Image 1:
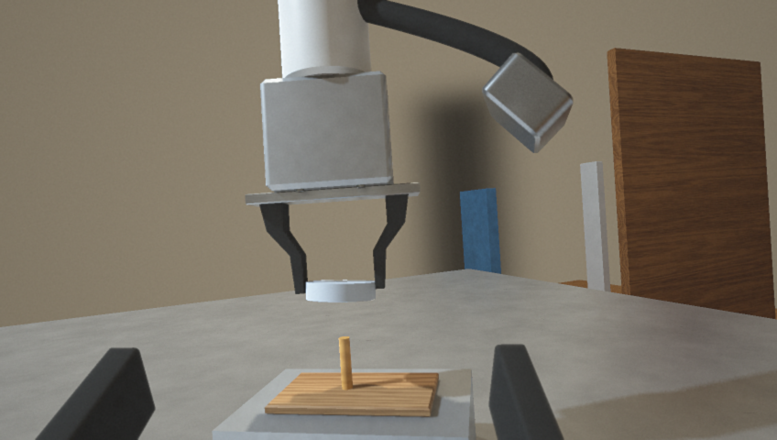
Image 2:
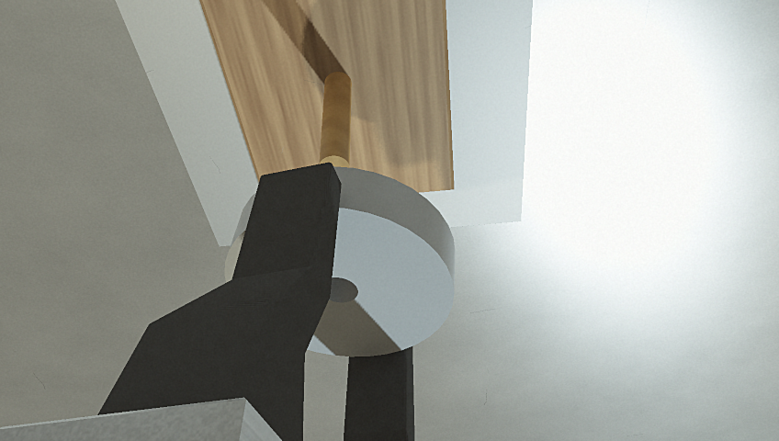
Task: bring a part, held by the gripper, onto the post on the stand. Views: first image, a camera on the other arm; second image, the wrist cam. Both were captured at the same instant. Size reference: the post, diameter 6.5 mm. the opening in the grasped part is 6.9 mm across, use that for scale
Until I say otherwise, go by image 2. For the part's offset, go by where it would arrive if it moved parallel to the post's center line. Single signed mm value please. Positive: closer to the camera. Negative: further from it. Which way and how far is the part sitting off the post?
1

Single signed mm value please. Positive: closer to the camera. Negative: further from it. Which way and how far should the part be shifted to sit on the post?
-1
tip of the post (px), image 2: (334, 167)
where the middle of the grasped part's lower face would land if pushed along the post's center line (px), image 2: (348, 163)
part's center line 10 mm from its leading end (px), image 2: (338, 289)
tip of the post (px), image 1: (344, 337)
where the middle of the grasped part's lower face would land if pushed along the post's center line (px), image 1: (343, 339)
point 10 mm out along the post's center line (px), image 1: (343, 320)
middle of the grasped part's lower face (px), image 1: (341, 298)
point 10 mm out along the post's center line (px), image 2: (332, 200)
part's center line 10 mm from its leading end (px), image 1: (341, 281)

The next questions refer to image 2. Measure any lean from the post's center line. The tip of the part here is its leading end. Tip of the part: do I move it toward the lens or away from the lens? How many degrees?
Toward the lens, 2°

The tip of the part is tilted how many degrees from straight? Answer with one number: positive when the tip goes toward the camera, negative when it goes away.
-2°
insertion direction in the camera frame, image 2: [-0.02, -0.73, 0.68]

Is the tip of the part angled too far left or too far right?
Too far right

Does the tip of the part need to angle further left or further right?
Further left
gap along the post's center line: 24 mm

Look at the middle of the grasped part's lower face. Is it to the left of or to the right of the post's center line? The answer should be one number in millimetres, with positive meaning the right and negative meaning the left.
3

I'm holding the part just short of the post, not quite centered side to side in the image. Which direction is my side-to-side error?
Rightward.
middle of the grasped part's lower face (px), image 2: (346, 248)
